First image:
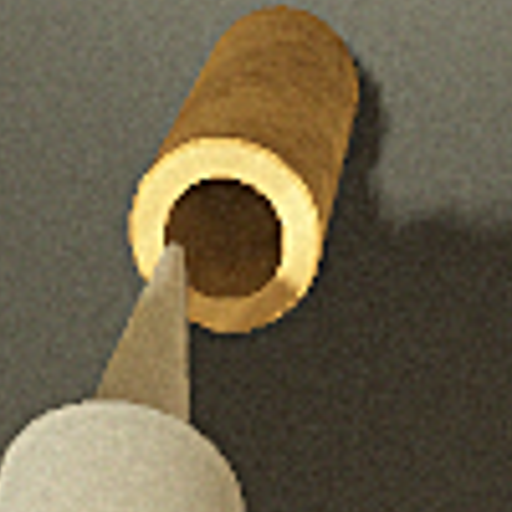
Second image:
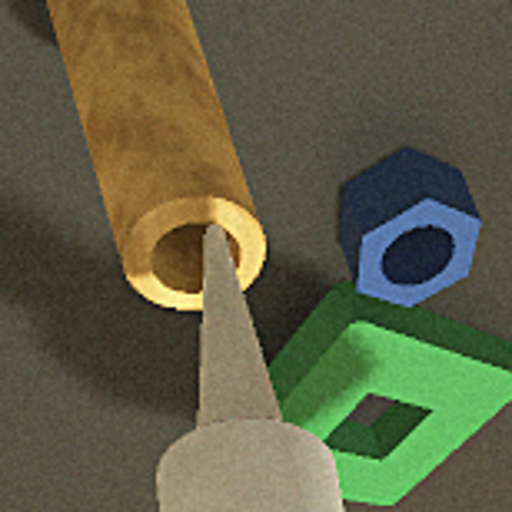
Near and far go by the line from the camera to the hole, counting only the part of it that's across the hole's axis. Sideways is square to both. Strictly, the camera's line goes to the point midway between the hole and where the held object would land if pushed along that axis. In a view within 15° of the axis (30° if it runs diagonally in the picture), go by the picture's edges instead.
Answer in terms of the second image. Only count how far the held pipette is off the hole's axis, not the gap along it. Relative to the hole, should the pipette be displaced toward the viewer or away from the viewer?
Away from the viewer

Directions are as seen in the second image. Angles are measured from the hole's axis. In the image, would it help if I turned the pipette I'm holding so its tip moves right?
No

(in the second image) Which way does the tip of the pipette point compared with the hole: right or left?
Right

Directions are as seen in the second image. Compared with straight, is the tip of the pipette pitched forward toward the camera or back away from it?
The tip is pitched back away from the camera.

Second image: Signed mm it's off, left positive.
-3 mm
